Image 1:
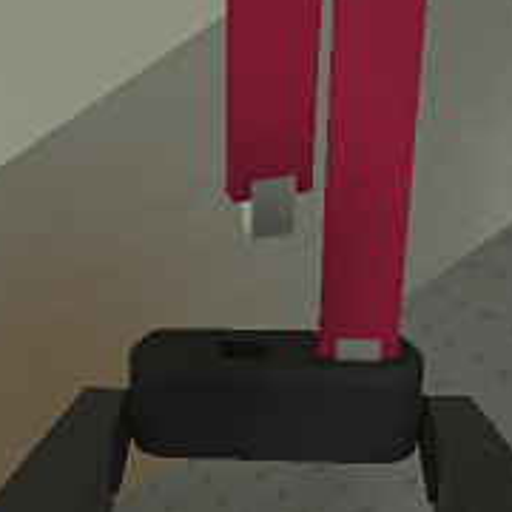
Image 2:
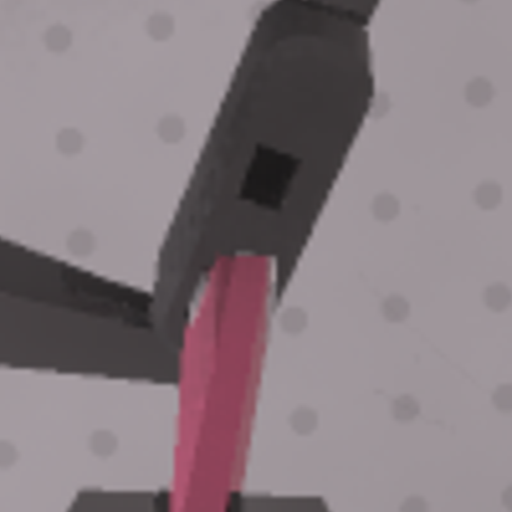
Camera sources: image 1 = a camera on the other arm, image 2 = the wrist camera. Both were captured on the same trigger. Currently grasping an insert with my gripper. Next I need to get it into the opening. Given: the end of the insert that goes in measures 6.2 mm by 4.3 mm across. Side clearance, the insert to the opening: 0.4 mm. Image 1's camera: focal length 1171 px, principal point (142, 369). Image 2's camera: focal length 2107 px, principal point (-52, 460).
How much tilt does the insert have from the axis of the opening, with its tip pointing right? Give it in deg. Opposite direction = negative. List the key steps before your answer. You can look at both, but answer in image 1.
Tip at (267, 230)
30 mm back along its center line: (273, 21)
If it were straight, that would be at (270, 16)
The difference has a component of 2.5 px right
At about 7.87 px/mm, that's 2.5 / 7.87 = 0.3 mm
Its rear end leans asin(0.3 / 30) = 1° that way, so its tip points left
Answer: -1
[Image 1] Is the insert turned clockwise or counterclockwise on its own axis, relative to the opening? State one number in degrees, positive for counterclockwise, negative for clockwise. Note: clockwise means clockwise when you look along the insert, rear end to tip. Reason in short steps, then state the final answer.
Across its tip, its midline runs from (246, 233) to (288, 226)
Matched to the opening, that would run from (245, 229) to (289, 230)
So it's rolled about 20° counterclockwise
Answer: 20
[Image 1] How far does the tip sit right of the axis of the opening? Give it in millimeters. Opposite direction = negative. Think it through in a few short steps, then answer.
Tip at (267, 230), opening at (243, 348)
Gap along the axis ≈ 19.6 mm
Pushed straight in, it lands at (265, 349)
Its miss has a component of 22.1 px right
Scale that way ≈ 6.66 px/mm
Offset = 22.1 / 6.66 = 3.3 mm
Answer: 3.3
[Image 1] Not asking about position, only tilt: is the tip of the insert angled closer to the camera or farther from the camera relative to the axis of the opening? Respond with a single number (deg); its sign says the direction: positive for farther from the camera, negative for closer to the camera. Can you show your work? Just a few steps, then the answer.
Tip at (267, 230)
30 mm back along its center line: (273, 21)
If it were straight, that would be at (270, 16)
The difference has a component of 4.5 px closer to the camera
At about 2.07 px/mm, that's 4.5 / 2.07 = 2.2 mm
Its rear end leans asin(2.2 / 30) = 4° that way, so its tip points farther from the camera
Answer: 4
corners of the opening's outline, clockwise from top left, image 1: (221, 339), (266, 340), (266, 357), (219, 356)
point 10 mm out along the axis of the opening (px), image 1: (243, 289)
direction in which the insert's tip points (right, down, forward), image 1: [0.04, 0.81, 0.58]
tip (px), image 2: (255, 279)
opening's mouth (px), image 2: (268, 178)
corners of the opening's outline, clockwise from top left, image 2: (259, 145), (300, 160), (277, 211), (237, 197)
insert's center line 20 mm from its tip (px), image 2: (239, 366)
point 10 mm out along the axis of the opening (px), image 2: (268, 216)
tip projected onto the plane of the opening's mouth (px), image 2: (257, 202)
